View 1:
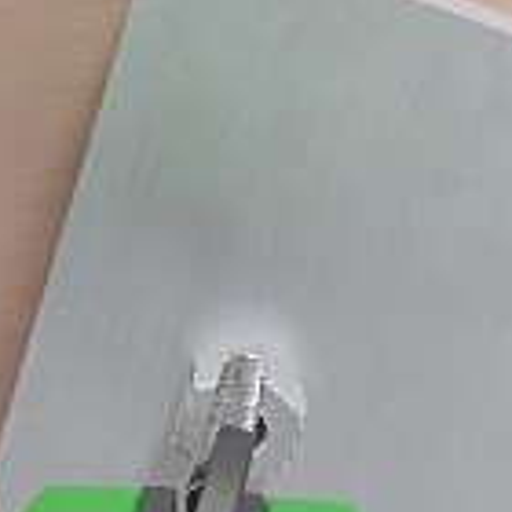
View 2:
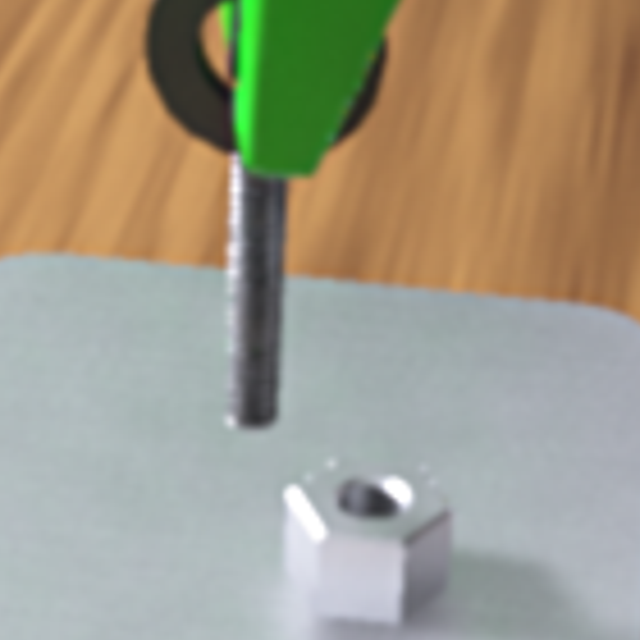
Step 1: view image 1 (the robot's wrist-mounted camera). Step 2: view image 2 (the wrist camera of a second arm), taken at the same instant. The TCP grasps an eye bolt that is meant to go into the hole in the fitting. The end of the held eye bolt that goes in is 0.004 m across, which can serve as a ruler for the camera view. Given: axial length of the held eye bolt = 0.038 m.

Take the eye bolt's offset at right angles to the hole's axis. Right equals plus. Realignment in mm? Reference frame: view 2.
9.1 mm

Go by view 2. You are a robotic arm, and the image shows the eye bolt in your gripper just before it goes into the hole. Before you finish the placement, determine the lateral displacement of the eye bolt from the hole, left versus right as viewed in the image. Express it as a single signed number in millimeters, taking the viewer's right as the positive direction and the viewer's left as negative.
-9.1 mm

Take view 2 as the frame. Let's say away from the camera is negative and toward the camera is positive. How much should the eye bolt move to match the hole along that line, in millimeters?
-1.4 mm

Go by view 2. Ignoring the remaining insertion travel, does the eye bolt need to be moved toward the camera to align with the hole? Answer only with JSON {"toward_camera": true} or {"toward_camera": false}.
{"toward_camera": false}

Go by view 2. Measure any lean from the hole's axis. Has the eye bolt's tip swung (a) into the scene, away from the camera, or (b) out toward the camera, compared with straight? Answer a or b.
a

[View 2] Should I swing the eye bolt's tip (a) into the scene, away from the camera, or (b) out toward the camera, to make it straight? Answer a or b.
b
